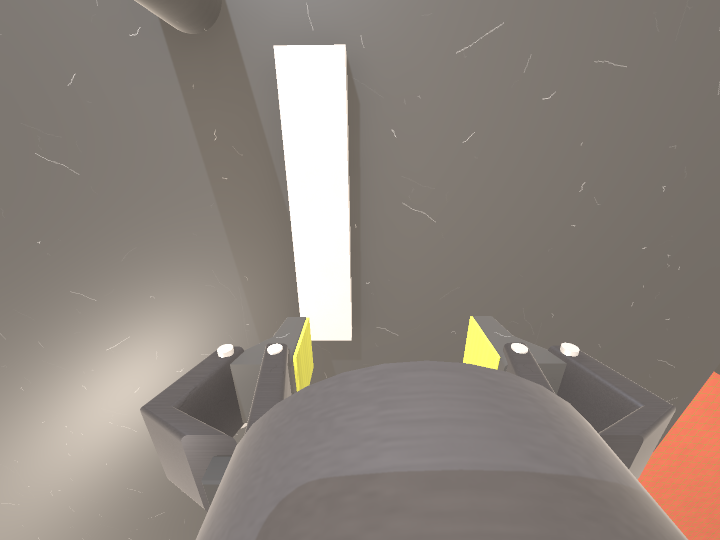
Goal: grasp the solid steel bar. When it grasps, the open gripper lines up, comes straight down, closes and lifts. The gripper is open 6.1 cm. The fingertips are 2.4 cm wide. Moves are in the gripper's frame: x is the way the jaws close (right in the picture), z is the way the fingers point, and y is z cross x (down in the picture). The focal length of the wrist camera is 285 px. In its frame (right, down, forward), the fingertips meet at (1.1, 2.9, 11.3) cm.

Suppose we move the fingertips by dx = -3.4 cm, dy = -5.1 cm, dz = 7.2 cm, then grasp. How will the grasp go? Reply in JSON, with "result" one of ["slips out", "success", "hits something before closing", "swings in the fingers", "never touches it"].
{"result": "success"}

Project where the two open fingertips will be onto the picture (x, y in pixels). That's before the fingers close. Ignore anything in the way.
(266, 189) and (374, 188)

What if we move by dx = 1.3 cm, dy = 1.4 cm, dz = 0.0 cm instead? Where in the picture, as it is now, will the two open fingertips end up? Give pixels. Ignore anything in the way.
(345, 370) and (493, 370)

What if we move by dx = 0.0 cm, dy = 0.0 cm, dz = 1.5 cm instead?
(317, 322) and (454, 321)
